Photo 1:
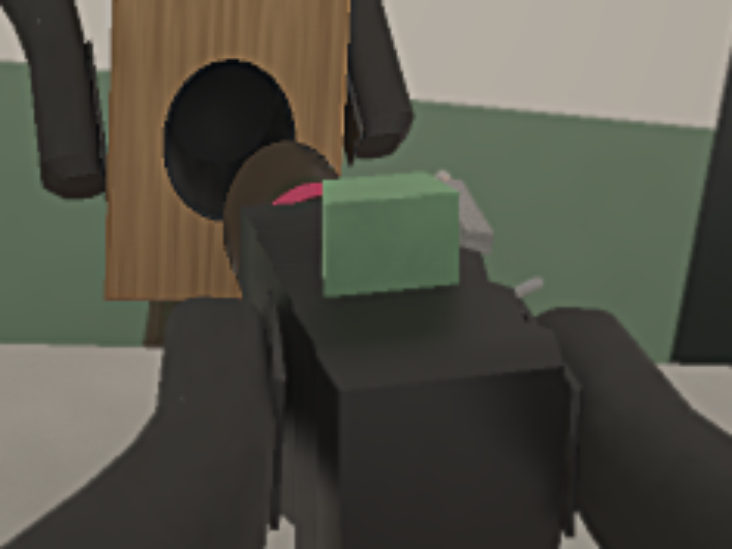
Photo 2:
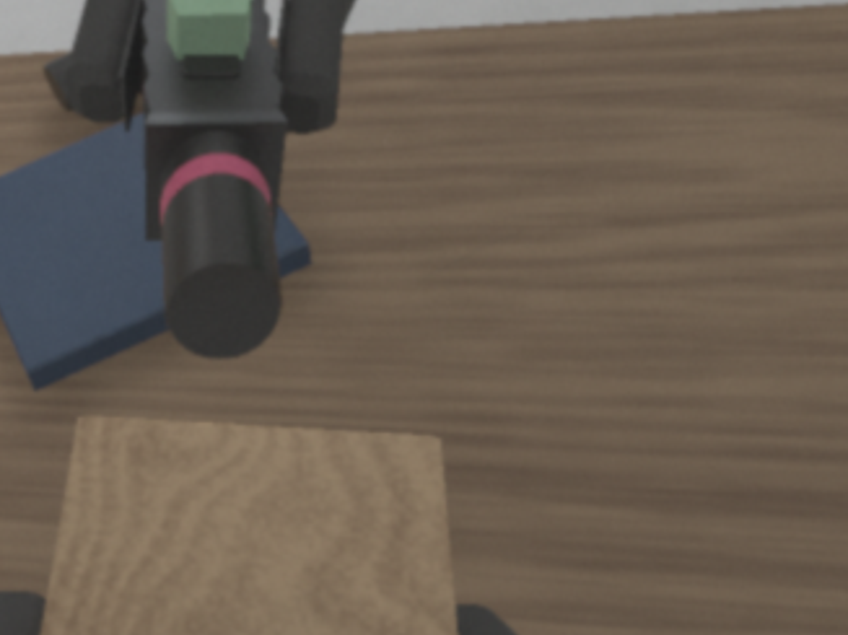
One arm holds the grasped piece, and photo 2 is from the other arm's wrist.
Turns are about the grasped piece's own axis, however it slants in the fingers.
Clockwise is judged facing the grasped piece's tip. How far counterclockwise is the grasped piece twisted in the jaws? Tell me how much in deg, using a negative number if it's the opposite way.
-3
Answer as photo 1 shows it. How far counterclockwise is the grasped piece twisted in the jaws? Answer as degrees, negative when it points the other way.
+3
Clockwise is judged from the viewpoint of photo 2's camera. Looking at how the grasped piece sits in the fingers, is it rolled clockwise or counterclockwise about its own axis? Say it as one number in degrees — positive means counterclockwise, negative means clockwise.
-3
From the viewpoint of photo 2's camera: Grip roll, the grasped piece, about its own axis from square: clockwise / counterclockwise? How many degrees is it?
Clockwise, 3°
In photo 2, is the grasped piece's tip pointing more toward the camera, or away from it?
Toward
